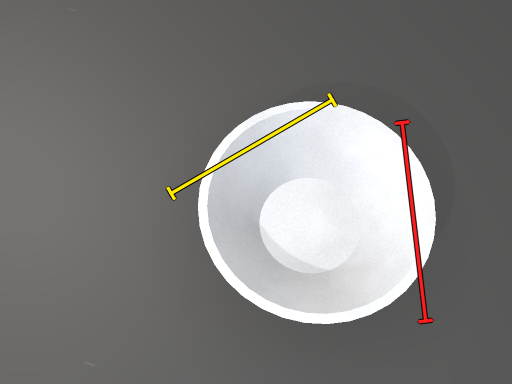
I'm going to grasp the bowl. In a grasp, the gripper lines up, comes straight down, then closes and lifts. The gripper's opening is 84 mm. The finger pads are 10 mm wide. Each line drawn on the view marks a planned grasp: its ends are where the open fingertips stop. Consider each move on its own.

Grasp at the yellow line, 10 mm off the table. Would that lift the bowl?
No.

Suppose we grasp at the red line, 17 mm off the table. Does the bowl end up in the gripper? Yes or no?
No

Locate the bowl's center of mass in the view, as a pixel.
[312, 217]
